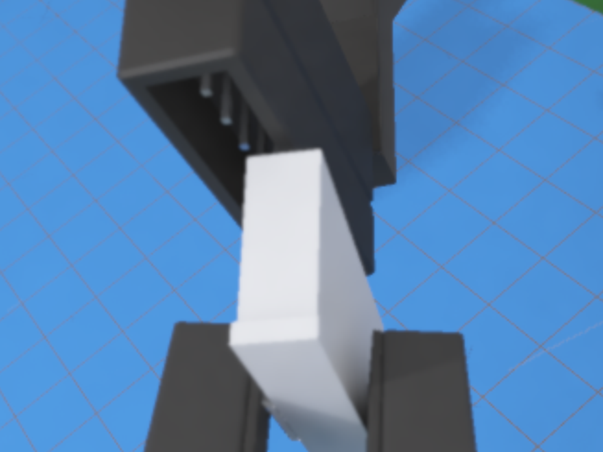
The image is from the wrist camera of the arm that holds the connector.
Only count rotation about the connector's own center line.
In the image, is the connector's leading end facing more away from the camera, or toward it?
away

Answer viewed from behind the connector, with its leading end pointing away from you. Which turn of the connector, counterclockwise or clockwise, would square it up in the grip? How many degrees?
clockwise, 12°
